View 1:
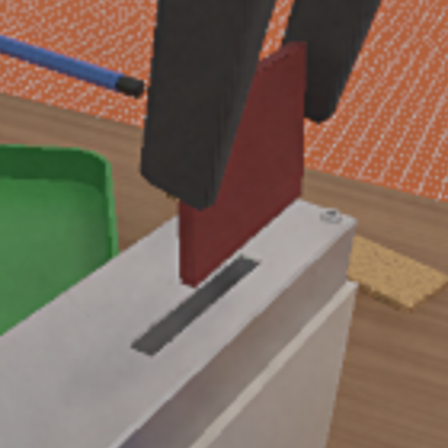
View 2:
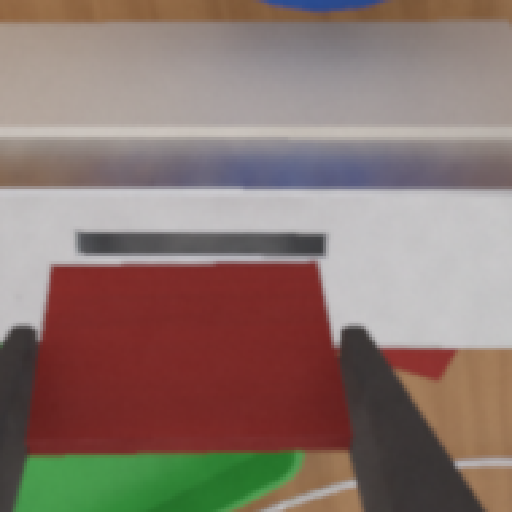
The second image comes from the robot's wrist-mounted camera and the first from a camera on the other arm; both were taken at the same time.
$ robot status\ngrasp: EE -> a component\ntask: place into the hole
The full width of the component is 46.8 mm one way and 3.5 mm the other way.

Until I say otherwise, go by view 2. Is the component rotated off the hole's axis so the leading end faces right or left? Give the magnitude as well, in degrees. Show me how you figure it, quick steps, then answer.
Leading end at [184, 269]
30 mm back along its center line: [188, 410]
If it were straight, that would be at [175, 394]
The difference has a component of 14.4 px right
At about 6.74 px/mm, that's 14.4 / 6.74 = 2.1 mm
Its rear end leans asin(2.1 / 30) = 4° that way, so its leading end points left
Answer: 4° left
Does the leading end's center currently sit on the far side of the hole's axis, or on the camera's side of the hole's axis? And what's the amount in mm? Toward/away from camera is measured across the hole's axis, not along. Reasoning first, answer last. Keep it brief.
View 2: leading end at [184, 269], hole at [200, 246]
View 1: leading end at [246, 236], hole at [199, 299]
Let g be the gap along the axis, d the offset away from view 2's camera, and s the offset to the right in view 2
s ≈ -2.7 mm
In view 2 it looks 4.1 mm out along the axis: 0.59 g + 0.81 d + 0.01 s = 4.1
In view 1 it looks 14.4 mm out along the axis: 0.85 g + 0.27 d - 0.46 s = 14.4
Solving: g = 18.0 mm, d = -8.0 mm
Answer: 8.0 mm to the camera's side
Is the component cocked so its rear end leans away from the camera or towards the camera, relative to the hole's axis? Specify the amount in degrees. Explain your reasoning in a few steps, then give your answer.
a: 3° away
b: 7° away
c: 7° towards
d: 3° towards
If it were straight, the component would be seen about 37° from end-on
It's seen about 44° from end-on
Its rear end leans 44 - 37 = 7° away from the camera, so its leading end points towards the camera
Answer: b
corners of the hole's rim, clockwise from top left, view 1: [128, 345], [240, 253], [260, 261], [151, 355]
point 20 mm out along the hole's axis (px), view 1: [209, 220]
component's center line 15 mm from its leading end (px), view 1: [245, 172]
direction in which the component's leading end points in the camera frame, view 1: [0.03, 0.90, 0.44]
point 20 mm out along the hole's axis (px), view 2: [197, 313]
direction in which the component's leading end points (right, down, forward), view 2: [-0.02, -0.54, 0.84]
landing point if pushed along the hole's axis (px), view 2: [189, 211]
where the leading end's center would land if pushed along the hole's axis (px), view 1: [236, 308]
